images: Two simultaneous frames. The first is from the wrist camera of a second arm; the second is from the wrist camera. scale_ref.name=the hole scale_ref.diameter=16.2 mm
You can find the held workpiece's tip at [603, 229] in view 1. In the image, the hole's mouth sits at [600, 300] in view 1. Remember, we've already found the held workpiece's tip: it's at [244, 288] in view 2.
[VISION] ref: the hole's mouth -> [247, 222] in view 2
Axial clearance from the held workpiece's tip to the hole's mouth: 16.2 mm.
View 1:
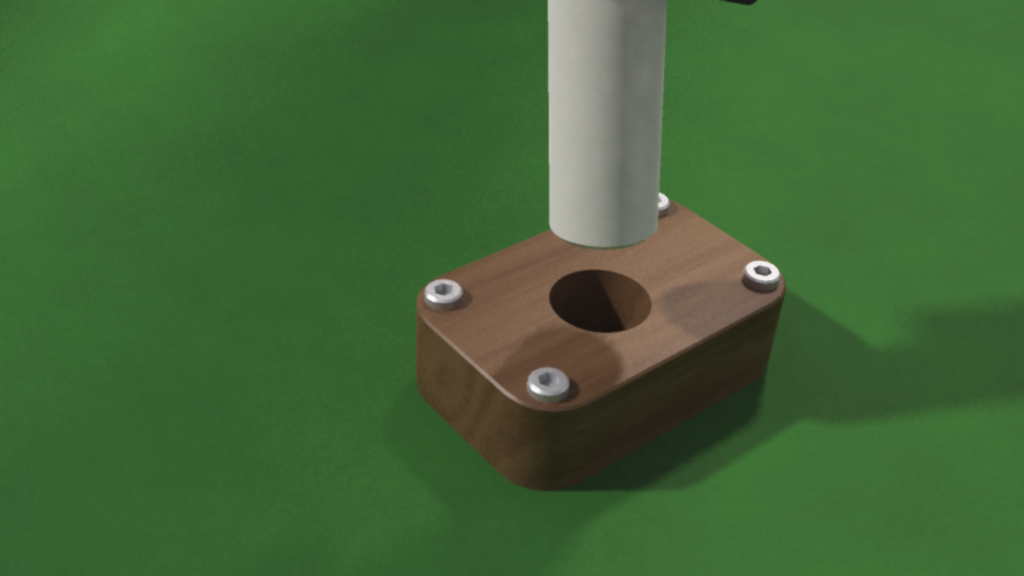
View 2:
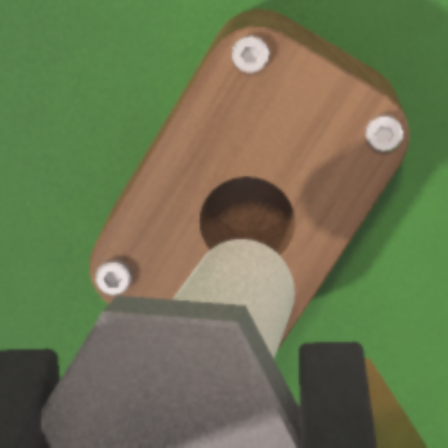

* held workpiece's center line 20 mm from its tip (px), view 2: [219, 335]
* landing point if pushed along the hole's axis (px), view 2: [248, 245]
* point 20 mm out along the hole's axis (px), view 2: [242, 274]
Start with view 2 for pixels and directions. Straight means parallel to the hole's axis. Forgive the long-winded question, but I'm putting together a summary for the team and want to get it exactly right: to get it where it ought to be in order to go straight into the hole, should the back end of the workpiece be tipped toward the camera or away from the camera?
Away
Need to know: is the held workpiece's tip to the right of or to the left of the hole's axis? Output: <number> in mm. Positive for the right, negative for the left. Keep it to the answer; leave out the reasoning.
0.6
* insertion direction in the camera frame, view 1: [-0.05, 0.79, 0.61]
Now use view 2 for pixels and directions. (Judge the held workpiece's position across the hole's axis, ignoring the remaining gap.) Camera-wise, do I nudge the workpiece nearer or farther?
nearer
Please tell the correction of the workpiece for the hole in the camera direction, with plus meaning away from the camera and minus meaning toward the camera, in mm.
-4.1 mm
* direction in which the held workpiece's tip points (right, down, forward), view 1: [0.02, 0.89, 0.46]
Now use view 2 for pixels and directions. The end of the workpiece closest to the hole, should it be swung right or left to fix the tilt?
It should be swung left.
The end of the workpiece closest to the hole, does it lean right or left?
It leans right.
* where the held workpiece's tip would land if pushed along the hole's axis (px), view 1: [593, 315]
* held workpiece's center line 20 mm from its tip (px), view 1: [605, 97]
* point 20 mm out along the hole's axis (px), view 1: [613, 193]
